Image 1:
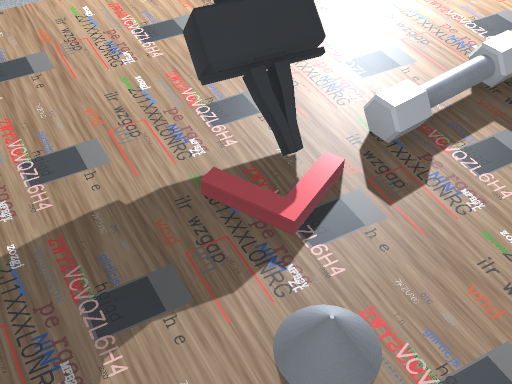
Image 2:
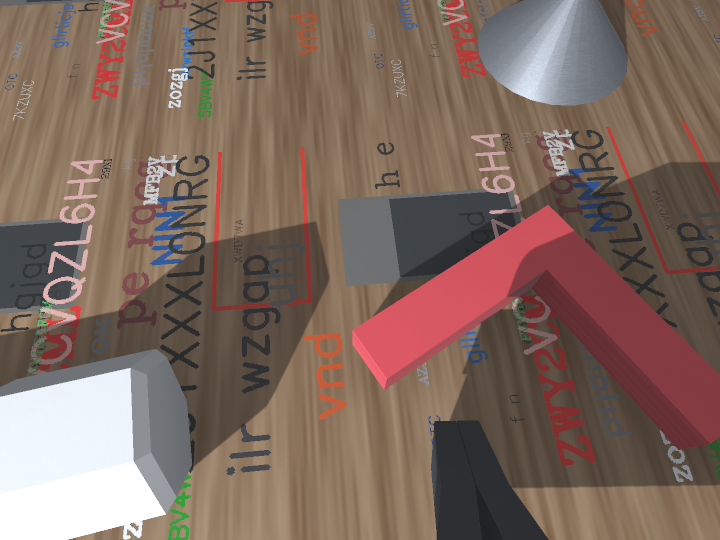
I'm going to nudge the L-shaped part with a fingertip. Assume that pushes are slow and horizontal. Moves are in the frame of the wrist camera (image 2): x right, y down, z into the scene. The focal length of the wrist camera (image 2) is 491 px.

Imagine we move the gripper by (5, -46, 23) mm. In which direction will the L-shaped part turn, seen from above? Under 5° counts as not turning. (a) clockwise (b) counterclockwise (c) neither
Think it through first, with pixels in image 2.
The push goes from (454, 444) to (455, 290).
In image 2, it goes mostly up.
The center of mass is at (539, 314).
The push's line passes left of the center of mass.
Pushing up, left of the center of mass, turns it clockwise.
Answer: a

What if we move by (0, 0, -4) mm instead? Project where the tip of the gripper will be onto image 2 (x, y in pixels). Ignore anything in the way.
(457, 449)

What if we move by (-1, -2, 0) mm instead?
(452, 437)
